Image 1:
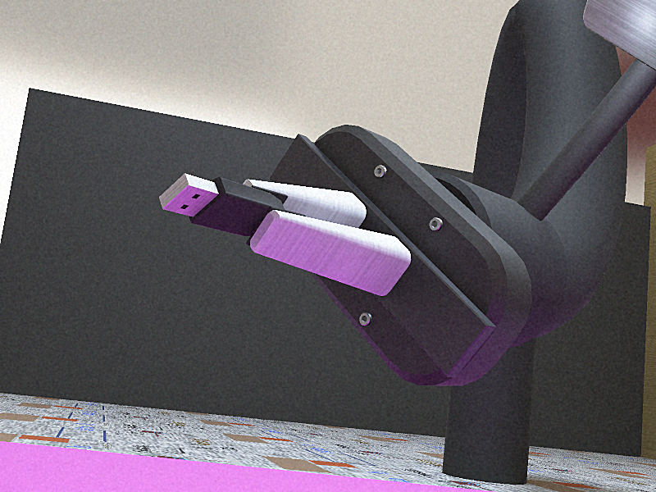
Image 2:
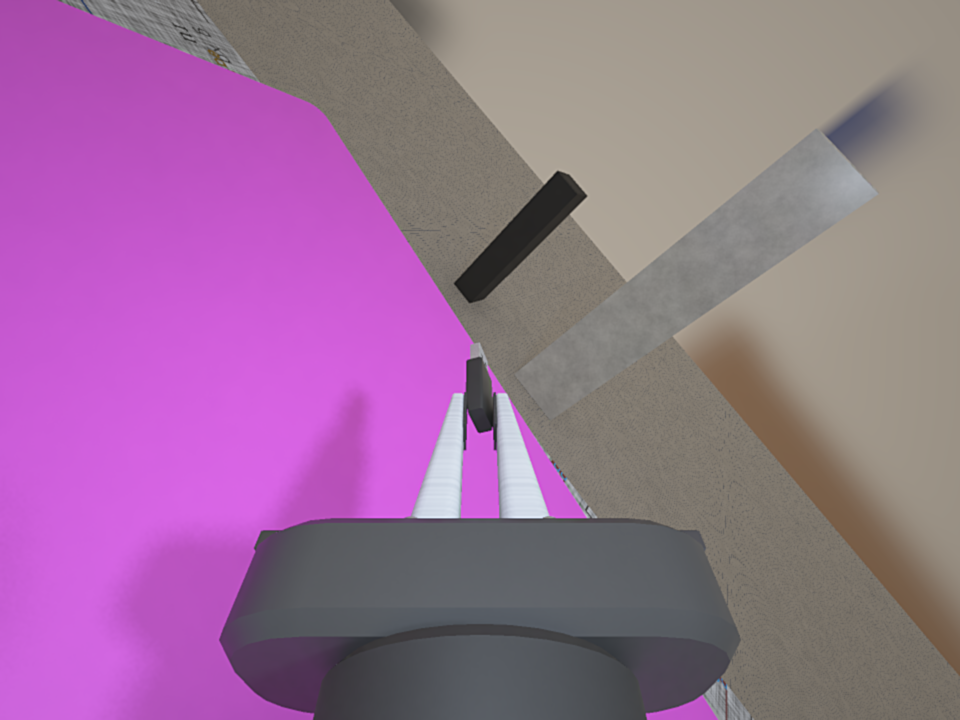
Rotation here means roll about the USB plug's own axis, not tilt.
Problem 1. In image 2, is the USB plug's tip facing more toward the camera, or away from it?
away
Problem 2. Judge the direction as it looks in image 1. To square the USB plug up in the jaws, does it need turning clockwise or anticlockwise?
anticlockwise
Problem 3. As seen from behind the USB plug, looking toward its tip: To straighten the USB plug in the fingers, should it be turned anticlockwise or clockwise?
clockwise
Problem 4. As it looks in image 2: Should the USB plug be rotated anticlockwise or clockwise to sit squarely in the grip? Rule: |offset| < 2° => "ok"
clockwise
